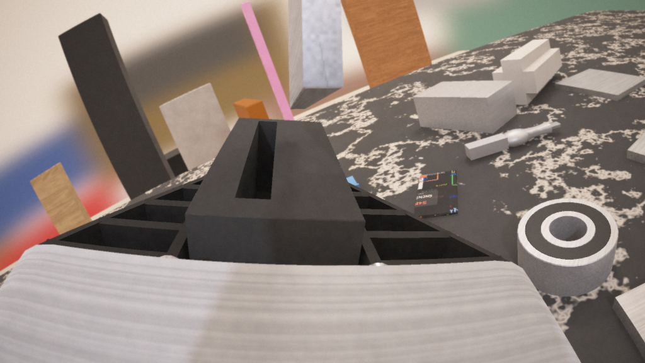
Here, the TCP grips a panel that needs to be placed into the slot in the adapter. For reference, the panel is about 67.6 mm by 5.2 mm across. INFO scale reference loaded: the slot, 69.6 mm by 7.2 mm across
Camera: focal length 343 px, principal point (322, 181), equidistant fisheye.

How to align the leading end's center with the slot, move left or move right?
Left
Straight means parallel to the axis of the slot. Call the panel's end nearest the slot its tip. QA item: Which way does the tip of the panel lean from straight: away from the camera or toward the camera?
The tip leans 13.0° toward the camera.
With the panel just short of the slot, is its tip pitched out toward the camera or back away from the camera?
Out toward the camera
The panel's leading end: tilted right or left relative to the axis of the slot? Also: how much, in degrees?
Right, 5.3°
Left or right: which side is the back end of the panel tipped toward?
Left
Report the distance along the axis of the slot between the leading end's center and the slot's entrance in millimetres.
17 mm
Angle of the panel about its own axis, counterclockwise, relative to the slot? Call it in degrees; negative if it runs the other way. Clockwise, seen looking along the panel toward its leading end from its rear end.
0.4
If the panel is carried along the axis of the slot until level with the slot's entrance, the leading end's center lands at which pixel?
(299, 172)
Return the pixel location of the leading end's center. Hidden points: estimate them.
(305, 103)
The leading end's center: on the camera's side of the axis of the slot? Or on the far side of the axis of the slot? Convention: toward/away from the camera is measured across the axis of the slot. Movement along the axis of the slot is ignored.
Camera's side
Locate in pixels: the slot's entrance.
(262, 147)
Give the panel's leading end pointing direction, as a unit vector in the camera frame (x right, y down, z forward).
[0.02, 0.98, 0.17]
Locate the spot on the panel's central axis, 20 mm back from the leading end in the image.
(303, 18)
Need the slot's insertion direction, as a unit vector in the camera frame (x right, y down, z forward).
[-0.09, 0.92, 0.38]
